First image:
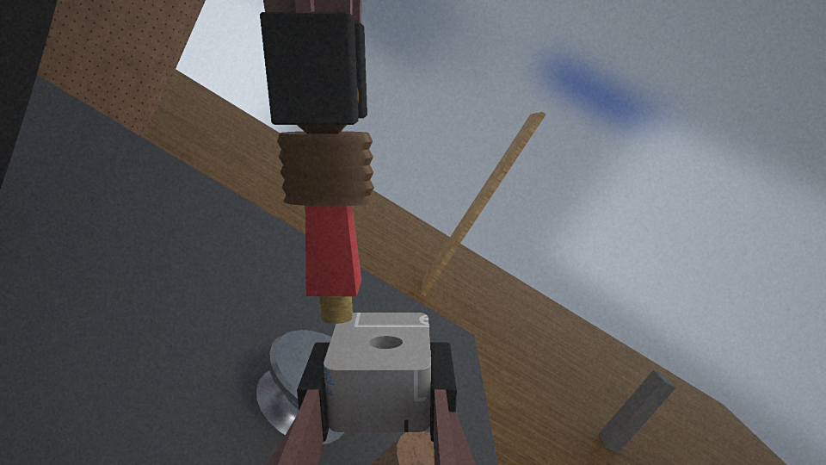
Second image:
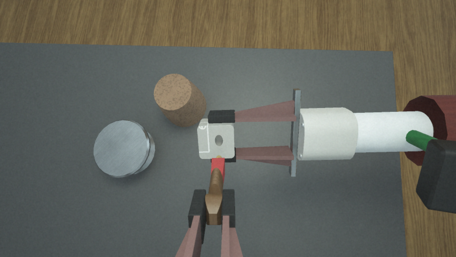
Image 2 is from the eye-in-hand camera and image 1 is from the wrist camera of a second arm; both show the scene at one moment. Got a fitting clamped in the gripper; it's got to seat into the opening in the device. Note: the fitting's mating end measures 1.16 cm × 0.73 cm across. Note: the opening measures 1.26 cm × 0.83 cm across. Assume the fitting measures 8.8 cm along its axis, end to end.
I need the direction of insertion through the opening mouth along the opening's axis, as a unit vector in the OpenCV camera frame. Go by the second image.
[0.01, -0.32, 0.95]
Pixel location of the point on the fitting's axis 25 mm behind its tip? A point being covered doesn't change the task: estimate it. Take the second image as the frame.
(217, 172)
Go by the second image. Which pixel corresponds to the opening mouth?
(218, 140)
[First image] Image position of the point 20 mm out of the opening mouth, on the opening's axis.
(384, 294)
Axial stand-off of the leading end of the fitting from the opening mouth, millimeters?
10 mm
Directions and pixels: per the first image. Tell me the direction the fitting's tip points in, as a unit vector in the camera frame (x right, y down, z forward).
[0.00, 0.94, 0.34]
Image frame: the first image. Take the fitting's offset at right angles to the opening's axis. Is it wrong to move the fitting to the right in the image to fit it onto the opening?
No
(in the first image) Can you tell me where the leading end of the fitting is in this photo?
(337, 318)
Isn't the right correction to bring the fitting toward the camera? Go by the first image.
Yes
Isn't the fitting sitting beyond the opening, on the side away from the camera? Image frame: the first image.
Yes
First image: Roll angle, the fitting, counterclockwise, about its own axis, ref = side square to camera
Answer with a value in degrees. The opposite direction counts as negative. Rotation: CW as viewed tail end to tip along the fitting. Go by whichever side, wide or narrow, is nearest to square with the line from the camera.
-13
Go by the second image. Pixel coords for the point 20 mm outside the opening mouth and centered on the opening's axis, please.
(217, 148)
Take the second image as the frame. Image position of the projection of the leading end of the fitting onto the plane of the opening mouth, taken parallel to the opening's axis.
(219, 155)
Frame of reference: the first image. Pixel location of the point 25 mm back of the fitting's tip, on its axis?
(332, 255)
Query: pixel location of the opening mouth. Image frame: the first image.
(385, 342)
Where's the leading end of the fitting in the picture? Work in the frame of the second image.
(219, 160)
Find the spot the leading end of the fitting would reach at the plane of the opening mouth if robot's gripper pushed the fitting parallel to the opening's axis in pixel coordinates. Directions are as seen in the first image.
(338, 341)
